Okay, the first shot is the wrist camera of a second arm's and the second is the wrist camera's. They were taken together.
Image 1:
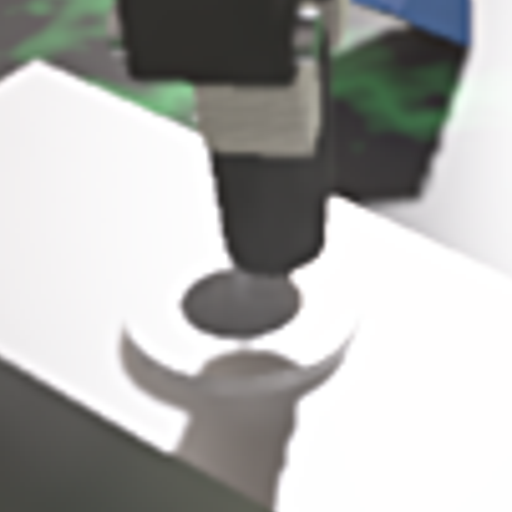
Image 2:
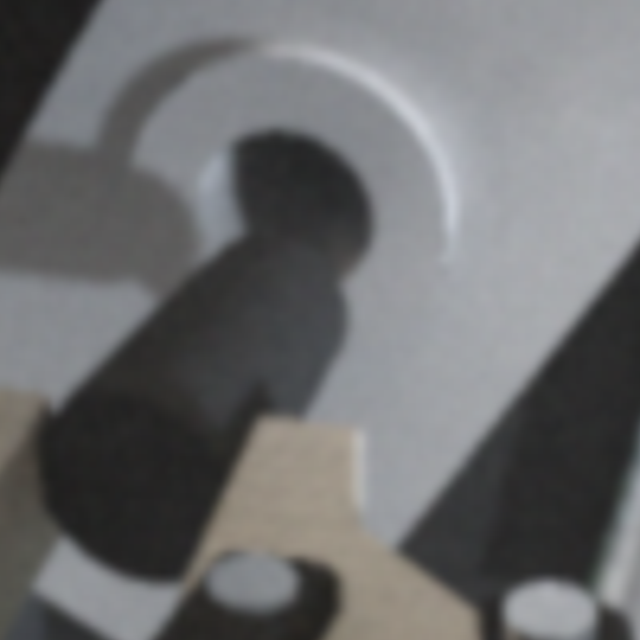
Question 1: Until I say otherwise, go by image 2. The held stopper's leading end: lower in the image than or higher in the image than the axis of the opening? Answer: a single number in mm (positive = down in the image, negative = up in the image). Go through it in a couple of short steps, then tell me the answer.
Tip at (274, 306), opening at (285, 214)
Gap along the axis ≈ 7.7 mm
Pushed straight in, it lands at (300, 261)
Its miss has a component of 46.5 px down in the image
Scale that way ≈ 12.0 px/mm
Offset = 46.5 / 12.0 = 3.9 mm
Answer: 3.9
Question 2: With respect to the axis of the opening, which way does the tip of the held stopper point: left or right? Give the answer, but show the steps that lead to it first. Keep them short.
Tip at (274, 306)
20 mm back along its center line: (168, 445)
If it were straight, that would be at (195, 448)
The difference has a component of 27.1 px left
At about 14.76 px/mm, that's 27.1 / 14.76 = 1.8 mm
Its rear end leans asin(1.8 / 20) = 5° that way, so its tip points right
Answer: right
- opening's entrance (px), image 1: (242, 302)
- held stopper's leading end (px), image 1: (275, 240)
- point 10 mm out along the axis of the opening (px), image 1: (237, 227)
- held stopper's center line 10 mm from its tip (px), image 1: (270, 168)
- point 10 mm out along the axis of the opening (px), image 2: (250, 271)
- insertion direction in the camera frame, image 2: [0.03, -0.37, 0.93]
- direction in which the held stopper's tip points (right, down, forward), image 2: [0.12, -0.37, 0.92]
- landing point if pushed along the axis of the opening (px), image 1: (278, 298)
